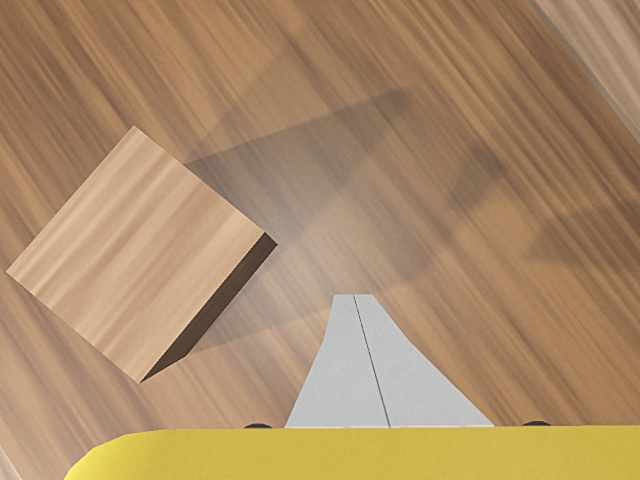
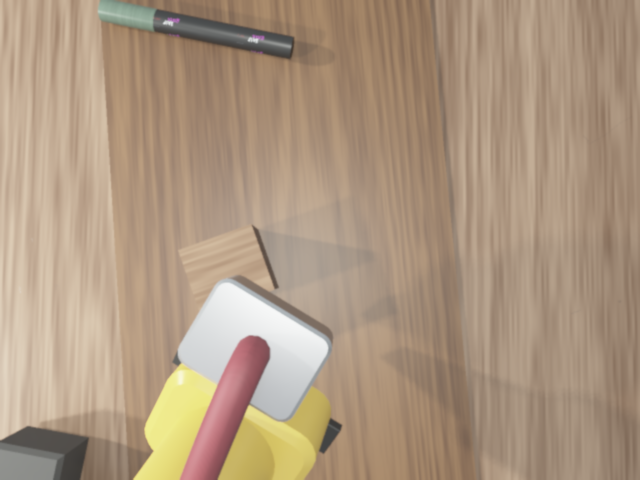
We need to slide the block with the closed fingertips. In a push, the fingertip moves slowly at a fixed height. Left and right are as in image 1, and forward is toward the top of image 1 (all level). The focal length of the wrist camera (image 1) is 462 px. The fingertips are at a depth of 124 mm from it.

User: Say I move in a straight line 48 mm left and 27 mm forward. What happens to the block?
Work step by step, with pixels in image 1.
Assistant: The push goes from [352, 313] to [175, 213].
In image 1, it goes mostly left.
The center of mass is at [163, 255]. Projected to the push's height, it's at [144, 252].
The push's line passes above the center of mass.
Pushing left, above the center of mass, turns it counterclockwise.
Answer: It slides, and turns counterclockwise by about 35° (seen from above).

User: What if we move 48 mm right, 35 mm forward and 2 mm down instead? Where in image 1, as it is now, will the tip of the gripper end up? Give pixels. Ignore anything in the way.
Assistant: [521, 187]

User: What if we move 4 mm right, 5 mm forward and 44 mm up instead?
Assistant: [393, 300]

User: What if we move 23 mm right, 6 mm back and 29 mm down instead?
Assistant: [413, 326]

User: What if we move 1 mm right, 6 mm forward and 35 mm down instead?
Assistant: [348, 288]

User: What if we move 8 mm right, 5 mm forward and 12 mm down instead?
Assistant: [376, 292]

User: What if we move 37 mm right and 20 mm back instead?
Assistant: [493, 388]
